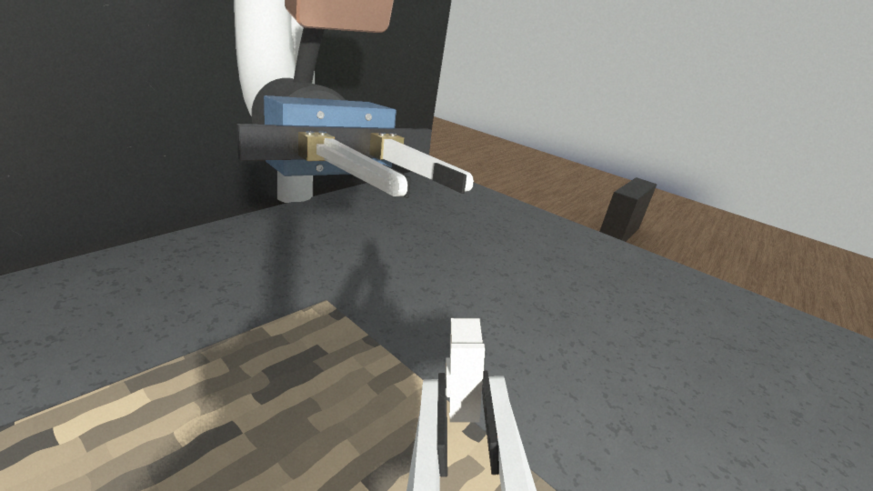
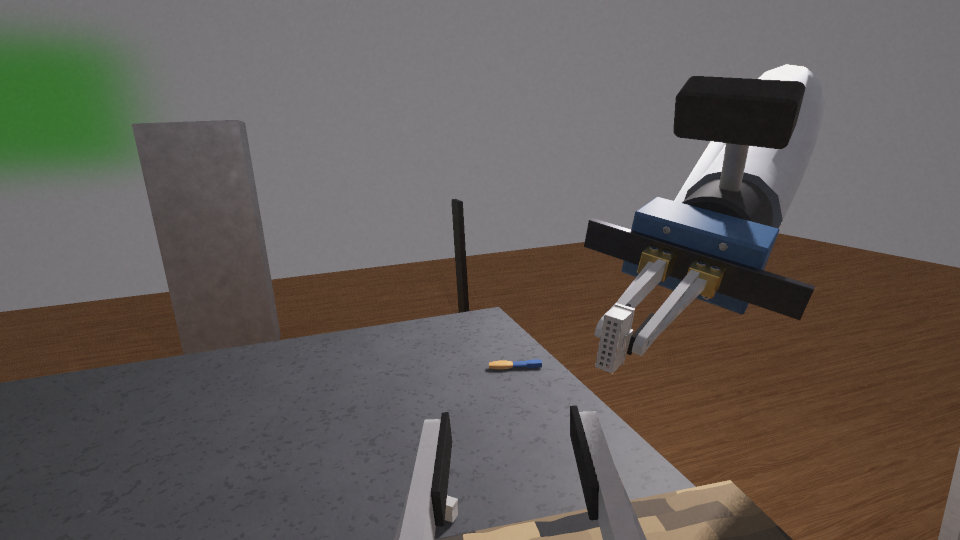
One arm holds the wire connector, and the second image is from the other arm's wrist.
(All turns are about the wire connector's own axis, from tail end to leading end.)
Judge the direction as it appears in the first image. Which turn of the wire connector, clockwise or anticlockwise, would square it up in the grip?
anticlockwise
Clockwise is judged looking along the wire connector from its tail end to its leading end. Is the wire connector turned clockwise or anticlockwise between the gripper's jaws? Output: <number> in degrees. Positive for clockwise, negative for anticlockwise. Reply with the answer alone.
+4
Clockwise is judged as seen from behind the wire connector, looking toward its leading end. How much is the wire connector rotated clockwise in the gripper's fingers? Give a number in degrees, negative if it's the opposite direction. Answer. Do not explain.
+4
